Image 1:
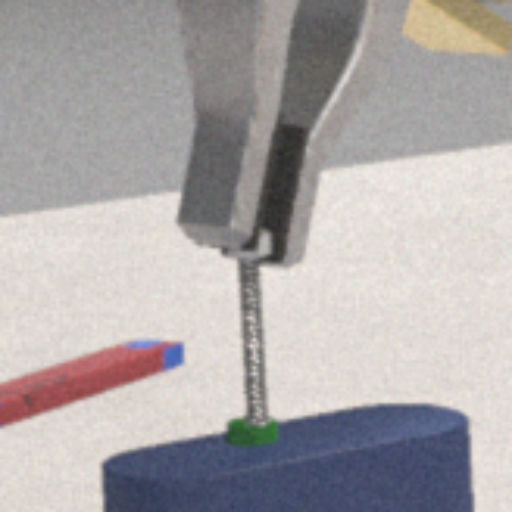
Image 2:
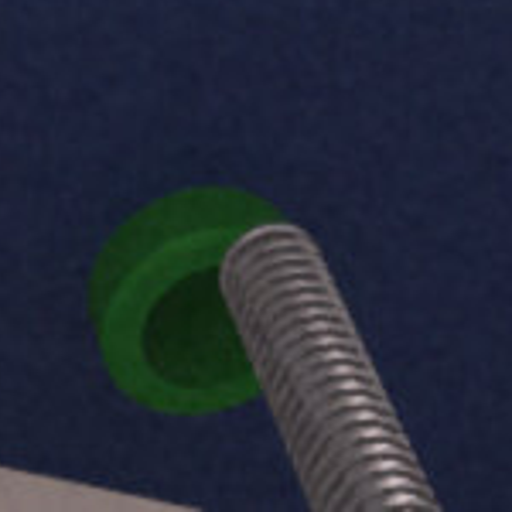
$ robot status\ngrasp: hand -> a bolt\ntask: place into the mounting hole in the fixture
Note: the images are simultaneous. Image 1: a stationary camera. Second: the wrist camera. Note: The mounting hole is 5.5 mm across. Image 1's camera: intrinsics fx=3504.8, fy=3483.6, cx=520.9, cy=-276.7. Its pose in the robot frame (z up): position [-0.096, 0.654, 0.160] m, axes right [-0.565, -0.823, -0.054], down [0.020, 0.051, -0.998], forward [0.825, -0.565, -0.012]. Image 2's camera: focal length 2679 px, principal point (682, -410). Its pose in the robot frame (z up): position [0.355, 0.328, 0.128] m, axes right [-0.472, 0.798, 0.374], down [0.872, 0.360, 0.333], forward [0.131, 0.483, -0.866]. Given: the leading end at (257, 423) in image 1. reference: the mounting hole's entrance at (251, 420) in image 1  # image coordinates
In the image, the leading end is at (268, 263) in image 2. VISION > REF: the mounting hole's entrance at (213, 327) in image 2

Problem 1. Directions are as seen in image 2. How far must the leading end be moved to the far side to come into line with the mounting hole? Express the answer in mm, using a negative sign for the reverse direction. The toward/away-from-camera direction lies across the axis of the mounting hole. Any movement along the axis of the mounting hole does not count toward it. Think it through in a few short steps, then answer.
Image 2: leading end at (268, 263), mounting hole at (213, 327)
Image 1: leading end at (257, 423), mounting hole at (251, 420)
Let g be the gap along the axis, d the offset away from image 2's camera, and s the offset to the right in image 2
s ≈ 2.8 mm
In image 2 it looks -1.4 mm out along the axis: 0.6 g + 0.8 d - 0.02 s = -1.4
In image 1 it looks -0.5 mm out along the axis: 0.98 g + 0.05 d - 0.2 s = -0.5
Solving: g = 0.2 mm, d = -1.8 mm
Answer: 1.8
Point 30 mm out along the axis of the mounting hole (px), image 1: (241, 238)
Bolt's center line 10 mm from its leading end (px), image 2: (336, 419)
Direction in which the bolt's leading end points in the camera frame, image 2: [-0.37, -0.33, 0.87]
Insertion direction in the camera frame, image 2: [-0.37, -0.33, 0.87]
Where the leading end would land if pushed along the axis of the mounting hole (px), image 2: (267, 261)
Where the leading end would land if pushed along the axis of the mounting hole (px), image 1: (257, 424)
